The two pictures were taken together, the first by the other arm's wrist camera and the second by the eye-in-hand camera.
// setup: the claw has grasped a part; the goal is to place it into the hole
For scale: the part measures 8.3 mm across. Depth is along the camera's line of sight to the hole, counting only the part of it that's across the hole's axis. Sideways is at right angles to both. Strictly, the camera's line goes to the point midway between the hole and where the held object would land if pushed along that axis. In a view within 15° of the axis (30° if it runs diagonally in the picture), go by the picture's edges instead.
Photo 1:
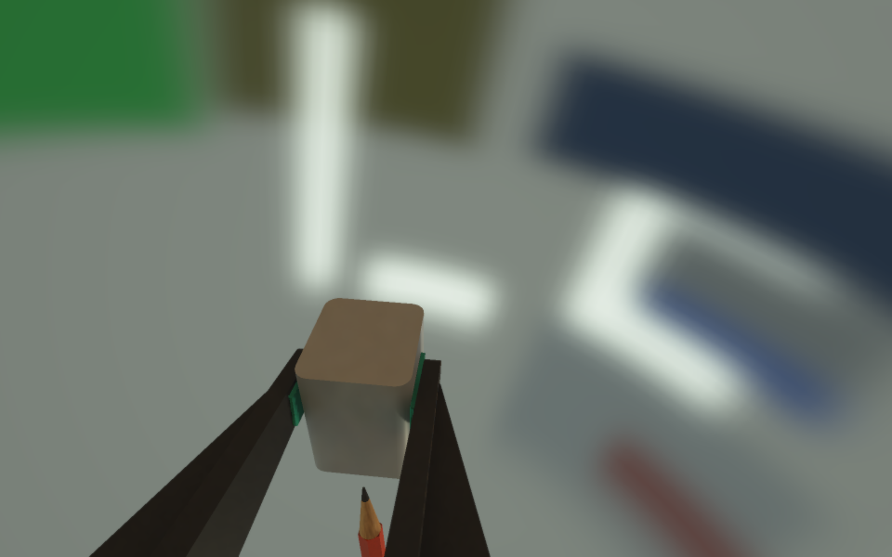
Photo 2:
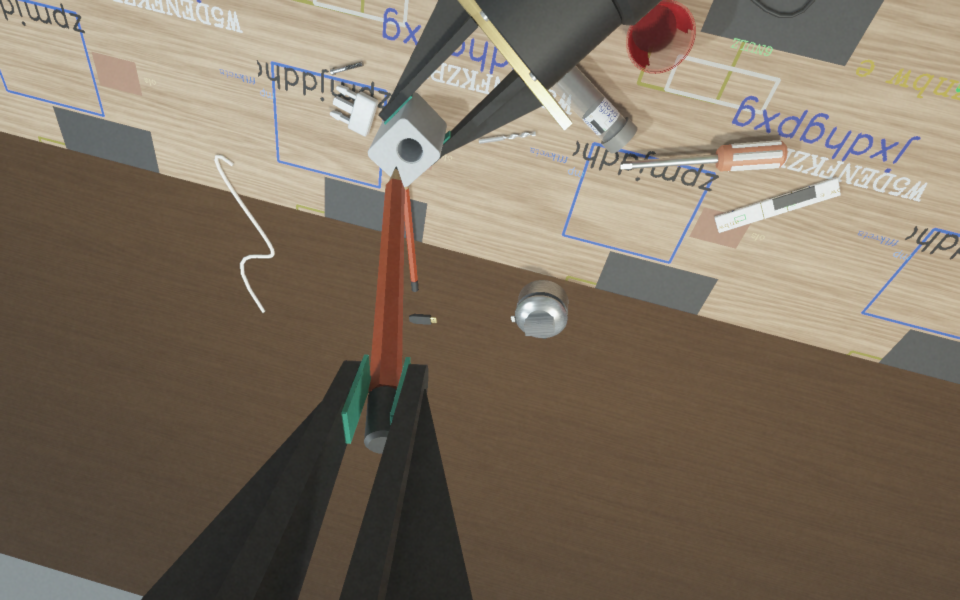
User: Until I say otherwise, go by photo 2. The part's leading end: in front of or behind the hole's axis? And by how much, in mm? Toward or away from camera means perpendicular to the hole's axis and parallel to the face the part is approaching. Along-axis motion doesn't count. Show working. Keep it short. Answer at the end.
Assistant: Photo 2: leading end at [396, 167], hole at [410, 150]
Photo 1: leading end at [363, 487], hole at [372, 440]
Let g be the gap along the axis, d the offset away from photo 2's camera, and s the offset to the right in photo 2
s ≈ -3.5 mm
In photo 2 it looks 8.9 mm out along the axis: 0.46 g + 0.89 d + 0.01 s = 8.9
In photo 1 it looks 13.3 mm out along the axis: 0.58 g - 0.62 d + 0.53 s = 13.3
Solving: g = 23.7 mm, d = -2.2 mm
Answer: In front, 2.2 mm

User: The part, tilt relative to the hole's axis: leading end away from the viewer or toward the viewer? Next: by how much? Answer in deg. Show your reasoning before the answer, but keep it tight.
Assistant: Leading end at [396, 167]
50 mm back along its center line: [393, 223]
If it were straight, that would be at [373, 228]
The difference has a component of 10.5 px toward the viewer
At about 2.14 px/mm, that's 10.5 / 2.14 = 4.9 mm
Its rear end leans asin(4.9 / 50) = 6° that way, so its leading end points away from the viewer
Answer: Away, 6 deg

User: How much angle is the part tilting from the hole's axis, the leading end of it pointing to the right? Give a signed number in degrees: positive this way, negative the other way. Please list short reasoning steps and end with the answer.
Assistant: Leading end at [396, 167]
50 mm back along its center line: [393, 223]
If it were straight, that would be at [373, 228]
The difference has a component of 17.0 px to the right
At about 2.71 px/mm, that's 17.0 / 2.71 = 6.3 mm
Its rear end leans asin(6.3 / 50) = 7° that way, so its leading end points to the left
Answer: -7

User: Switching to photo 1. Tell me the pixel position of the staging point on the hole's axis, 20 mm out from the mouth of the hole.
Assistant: [376, 480]

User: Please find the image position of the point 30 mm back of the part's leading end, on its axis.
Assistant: [373, 548]

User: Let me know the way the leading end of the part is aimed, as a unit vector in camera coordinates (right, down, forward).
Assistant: [-0.03, -0.89, -0.45]

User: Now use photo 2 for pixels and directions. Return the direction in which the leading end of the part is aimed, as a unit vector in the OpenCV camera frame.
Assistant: [-0.10, -0.63, 0.77]

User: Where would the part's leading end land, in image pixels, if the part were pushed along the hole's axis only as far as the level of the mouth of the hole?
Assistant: [404, 144]

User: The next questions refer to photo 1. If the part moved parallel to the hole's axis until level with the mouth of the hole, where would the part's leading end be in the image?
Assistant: [357, 441]

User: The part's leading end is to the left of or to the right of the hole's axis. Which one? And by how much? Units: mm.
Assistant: Left, 4.0 mm

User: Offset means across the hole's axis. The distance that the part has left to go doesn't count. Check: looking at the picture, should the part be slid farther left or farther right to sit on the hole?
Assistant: Farther right
